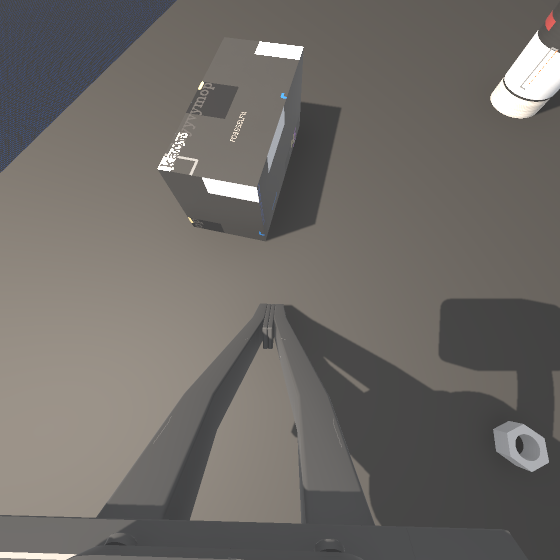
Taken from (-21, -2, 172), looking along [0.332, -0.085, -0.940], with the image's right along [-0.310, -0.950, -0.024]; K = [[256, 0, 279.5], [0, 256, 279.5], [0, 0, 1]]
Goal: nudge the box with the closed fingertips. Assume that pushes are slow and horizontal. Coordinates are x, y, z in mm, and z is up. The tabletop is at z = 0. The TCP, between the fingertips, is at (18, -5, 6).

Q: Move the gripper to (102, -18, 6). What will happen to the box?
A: It slides along with almost no turn.

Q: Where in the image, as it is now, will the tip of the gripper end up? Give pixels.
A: (255, 205)
